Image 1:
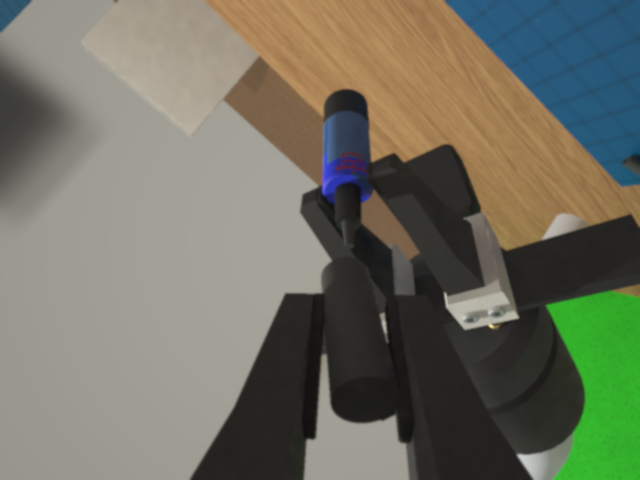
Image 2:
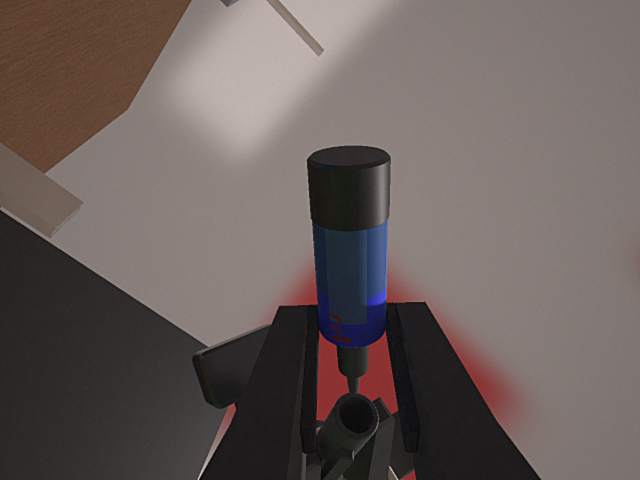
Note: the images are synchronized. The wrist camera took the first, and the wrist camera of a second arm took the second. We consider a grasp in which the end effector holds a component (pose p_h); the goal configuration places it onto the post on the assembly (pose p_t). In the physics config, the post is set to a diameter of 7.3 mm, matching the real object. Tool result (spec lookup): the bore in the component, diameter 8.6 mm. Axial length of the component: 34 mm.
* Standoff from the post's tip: 9.1 mm
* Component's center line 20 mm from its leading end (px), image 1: [355, 337]
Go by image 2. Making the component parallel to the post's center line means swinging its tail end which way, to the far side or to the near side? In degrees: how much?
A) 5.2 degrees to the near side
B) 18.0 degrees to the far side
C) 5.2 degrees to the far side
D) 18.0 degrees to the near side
D
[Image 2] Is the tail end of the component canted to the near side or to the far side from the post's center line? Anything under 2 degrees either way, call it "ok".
Far side
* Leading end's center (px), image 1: [345, 276]
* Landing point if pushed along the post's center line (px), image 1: [344, 244]
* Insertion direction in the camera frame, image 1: [0.02, -0.81, 0.58]
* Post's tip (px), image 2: [353, 390]
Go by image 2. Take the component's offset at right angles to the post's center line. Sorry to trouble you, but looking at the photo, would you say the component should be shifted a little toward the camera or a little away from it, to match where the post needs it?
toward
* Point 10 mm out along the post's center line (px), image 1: [350, 281]
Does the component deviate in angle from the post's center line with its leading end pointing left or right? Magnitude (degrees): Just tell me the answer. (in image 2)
17.1 degrees right
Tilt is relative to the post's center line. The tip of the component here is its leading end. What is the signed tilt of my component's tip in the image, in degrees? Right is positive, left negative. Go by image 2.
17.1°
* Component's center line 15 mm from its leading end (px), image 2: [340, 437]
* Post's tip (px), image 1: [349, 246]
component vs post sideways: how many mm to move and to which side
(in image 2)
0.6 mm, left
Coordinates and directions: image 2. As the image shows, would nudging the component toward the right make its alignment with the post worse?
Yes
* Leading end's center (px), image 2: [356, 414]
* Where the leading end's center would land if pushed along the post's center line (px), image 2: [356, 386]
